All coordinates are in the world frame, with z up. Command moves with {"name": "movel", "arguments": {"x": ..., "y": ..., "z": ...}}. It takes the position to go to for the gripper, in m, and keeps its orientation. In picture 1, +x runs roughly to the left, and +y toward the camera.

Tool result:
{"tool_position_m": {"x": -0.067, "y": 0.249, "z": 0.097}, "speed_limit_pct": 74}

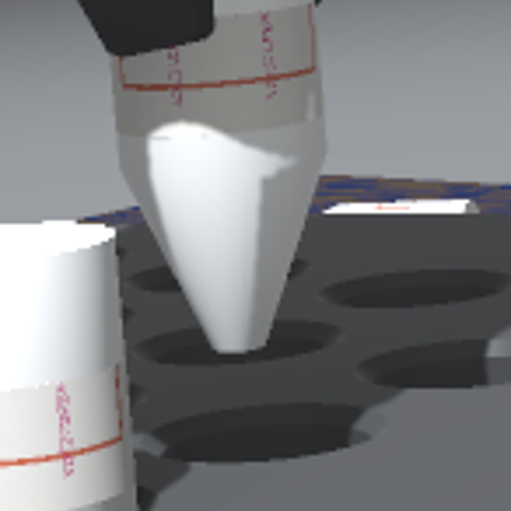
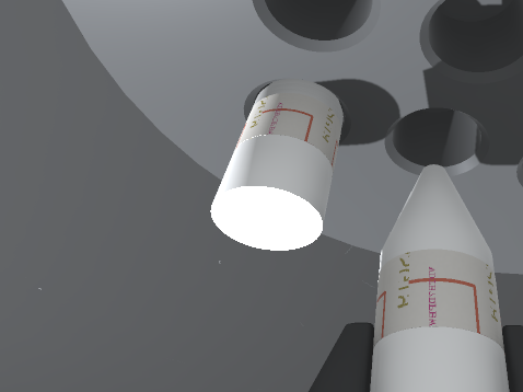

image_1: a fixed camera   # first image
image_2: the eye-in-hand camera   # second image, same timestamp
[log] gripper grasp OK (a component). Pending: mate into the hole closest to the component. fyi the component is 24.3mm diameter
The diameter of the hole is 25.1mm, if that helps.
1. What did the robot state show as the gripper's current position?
{"x": -0.067, "y": 0.249, "z": 0.097}
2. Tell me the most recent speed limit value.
74%
